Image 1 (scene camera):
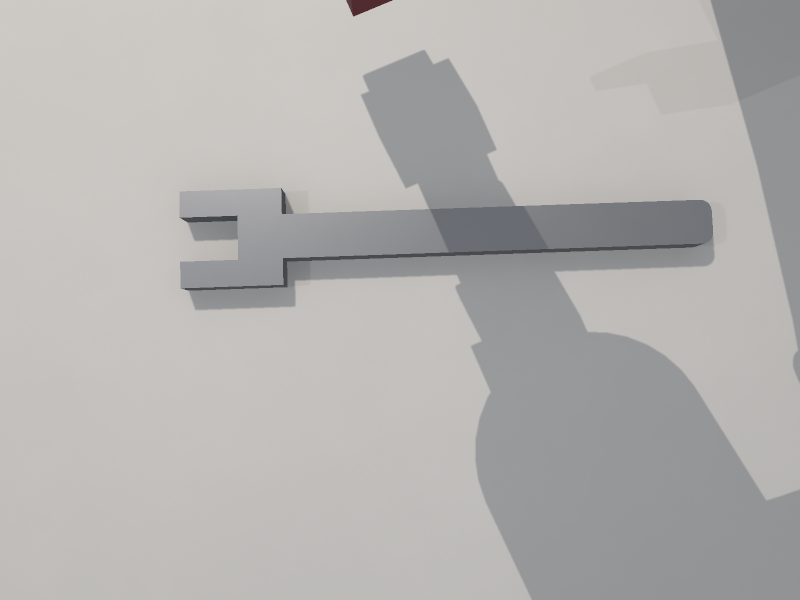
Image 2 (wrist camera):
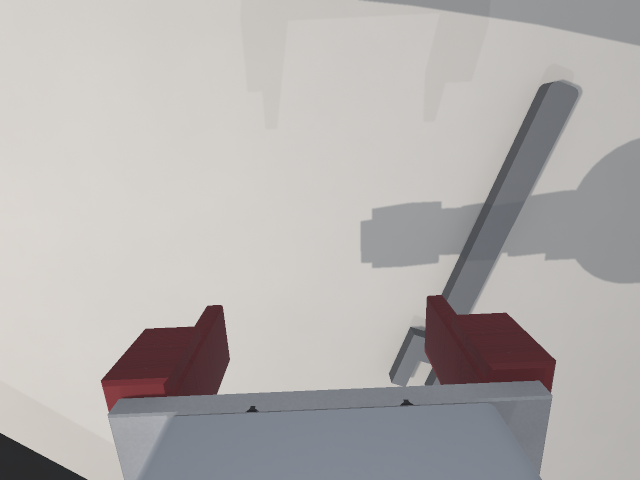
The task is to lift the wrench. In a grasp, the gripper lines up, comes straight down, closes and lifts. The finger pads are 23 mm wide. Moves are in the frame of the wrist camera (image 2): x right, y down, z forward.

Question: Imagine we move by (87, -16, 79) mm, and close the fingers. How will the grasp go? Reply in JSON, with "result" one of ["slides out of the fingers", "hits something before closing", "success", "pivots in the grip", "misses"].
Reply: {"result": "success"}
